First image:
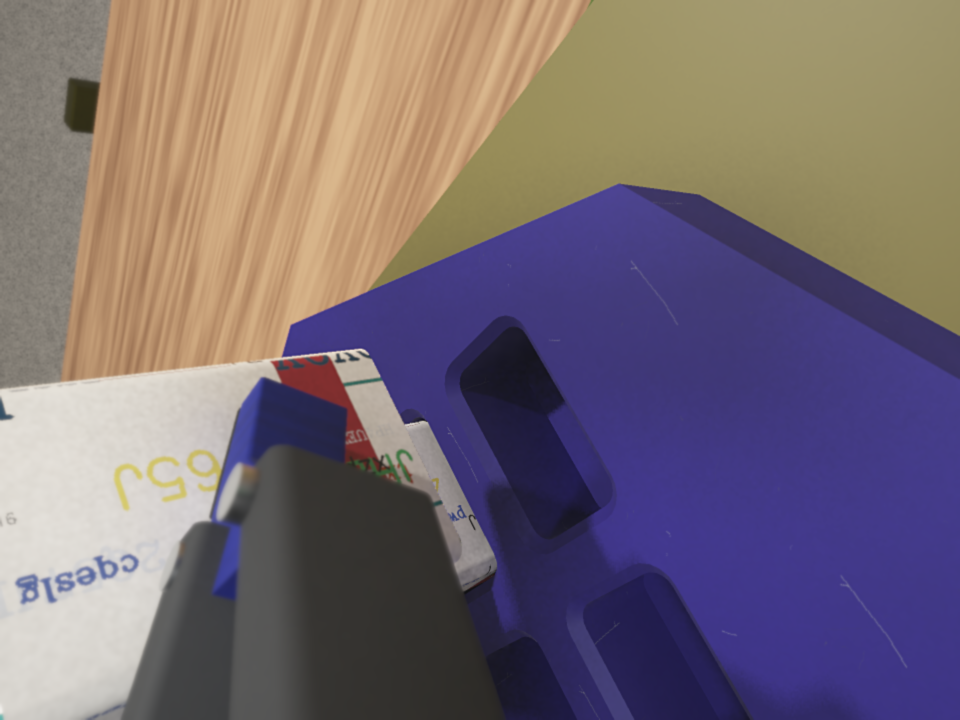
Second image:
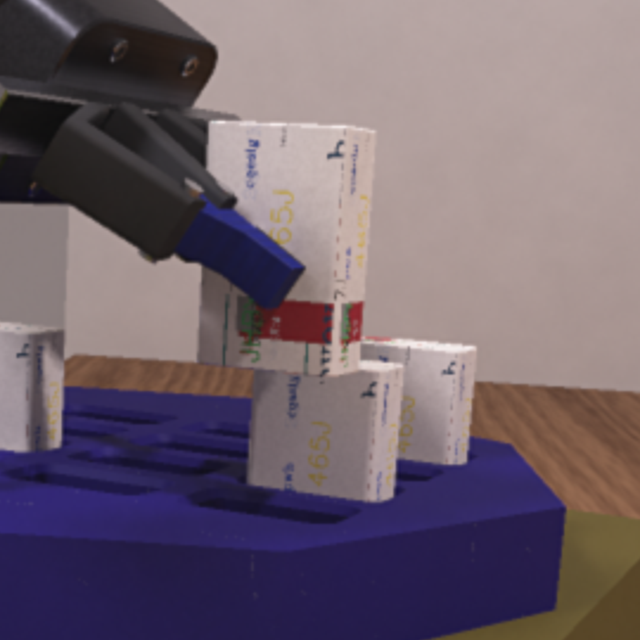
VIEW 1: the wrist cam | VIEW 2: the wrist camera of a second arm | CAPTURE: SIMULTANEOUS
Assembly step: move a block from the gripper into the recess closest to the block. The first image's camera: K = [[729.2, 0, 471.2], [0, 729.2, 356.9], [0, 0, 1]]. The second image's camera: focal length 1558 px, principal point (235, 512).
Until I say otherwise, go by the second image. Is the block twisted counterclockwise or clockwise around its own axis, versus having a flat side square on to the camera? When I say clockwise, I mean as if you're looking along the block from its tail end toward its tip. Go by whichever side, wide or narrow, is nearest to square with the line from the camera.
Clockwise
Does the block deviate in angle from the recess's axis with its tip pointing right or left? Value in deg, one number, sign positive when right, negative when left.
0
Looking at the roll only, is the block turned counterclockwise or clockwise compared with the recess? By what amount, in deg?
0 deg
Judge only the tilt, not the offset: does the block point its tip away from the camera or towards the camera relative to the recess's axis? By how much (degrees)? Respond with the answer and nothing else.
0 deg
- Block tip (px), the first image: (382, 472)
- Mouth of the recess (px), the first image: (522, 434)
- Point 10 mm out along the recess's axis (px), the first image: (482, 444)
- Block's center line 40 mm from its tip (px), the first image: (80, 553)
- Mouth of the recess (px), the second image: (268, 505)
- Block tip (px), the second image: (277, 367)
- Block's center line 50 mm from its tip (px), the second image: (292, 133)
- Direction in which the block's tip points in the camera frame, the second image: [-0.06, 0.98, 0.20]
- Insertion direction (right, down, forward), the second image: [-0.06, 0.98, 0.20]
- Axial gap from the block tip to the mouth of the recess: 30.9 mm
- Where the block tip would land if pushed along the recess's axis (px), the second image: (268, 505)
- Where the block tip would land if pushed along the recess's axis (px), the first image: (522, 434)
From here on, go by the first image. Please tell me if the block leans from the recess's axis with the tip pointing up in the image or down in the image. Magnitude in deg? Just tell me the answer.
0 deg
